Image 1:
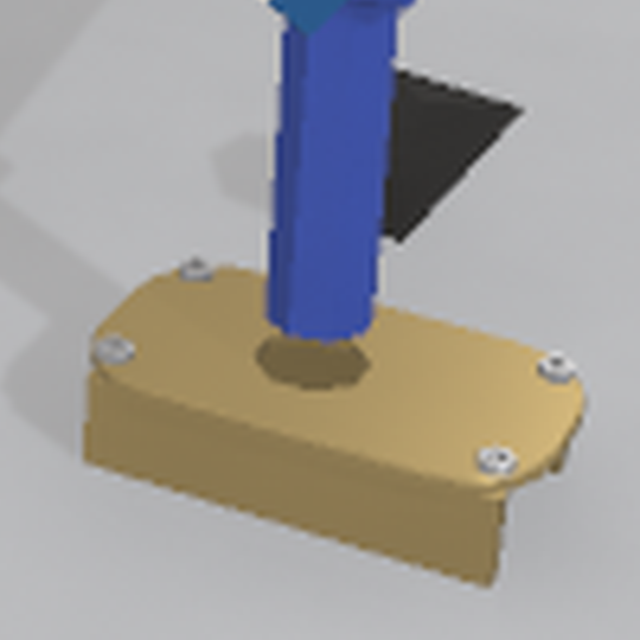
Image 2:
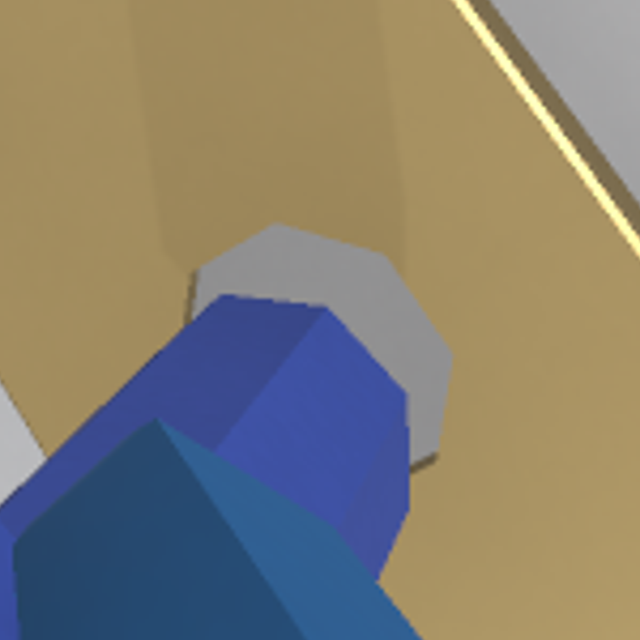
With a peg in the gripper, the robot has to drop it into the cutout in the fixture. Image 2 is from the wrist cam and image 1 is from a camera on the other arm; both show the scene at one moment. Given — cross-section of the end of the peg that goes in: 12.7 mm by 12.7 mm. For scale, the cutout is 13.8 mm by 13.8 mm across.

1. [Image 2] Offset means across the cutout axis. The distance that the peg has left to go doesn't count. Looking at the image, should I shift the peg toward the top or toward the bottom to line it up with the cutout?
Shift it toward the top of the image.
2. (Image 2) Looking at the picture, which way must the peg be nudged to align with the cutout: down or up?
Up
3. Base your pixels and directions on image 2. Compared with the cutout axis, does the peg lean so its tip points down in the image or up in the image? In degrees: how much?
Down, 4°
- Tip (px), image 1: (319,317)
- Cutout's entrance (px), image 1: (312,360)
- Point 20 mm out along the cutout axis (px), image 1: (325,217)
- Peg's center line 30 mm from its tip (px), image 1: (336,88)
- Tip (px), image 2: (275,431)
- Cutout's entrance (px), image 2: (309,364)
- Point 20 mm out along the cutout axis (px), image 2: (201,525)
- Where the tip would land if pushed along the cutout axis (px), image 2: (306,383)
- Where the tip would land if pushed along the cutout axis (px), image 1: (315,364)
